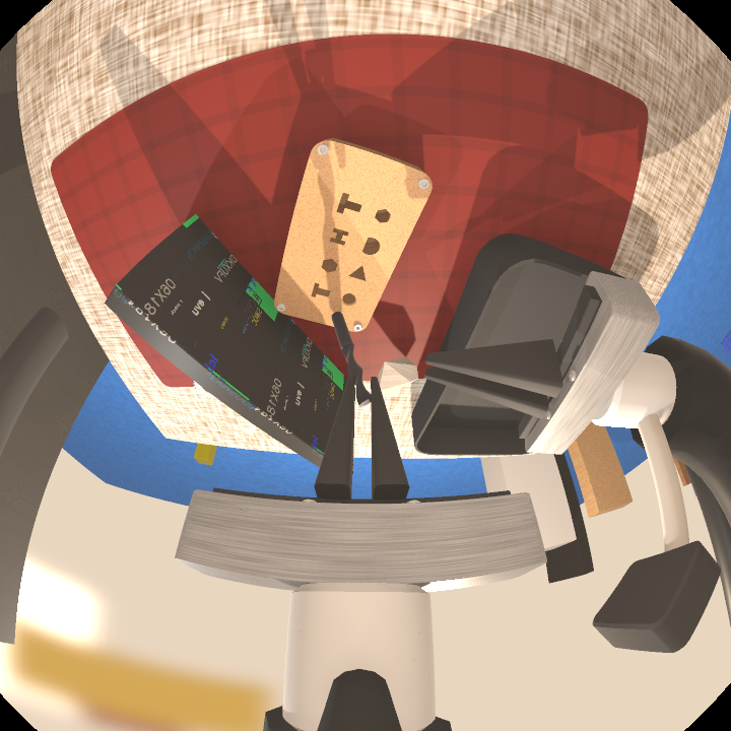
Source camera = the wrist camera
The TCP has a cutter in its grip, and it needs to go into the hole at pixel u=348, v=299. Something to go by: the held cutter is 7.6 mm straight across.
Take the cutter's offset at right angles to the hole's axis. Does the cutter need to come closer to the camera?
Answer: Yes.
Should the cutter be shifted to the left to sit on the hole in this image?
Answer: No
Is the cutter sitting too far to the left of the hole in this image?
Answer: Yes
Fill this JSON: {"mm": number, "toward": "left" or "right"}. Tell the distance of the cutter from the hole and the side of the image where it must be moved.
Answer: {"mm": 6.4, "toward": "right"}
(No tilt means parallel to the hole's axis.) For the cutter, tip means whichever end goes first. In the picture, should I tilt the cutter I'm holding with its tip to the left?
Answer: No
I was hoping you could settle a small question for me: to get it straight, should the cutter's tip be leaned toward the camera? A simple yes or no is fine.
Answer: Yes
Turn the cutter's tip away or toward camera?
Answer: toward
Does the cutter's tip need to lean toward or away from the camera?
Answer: It needs to lean toward the camera.
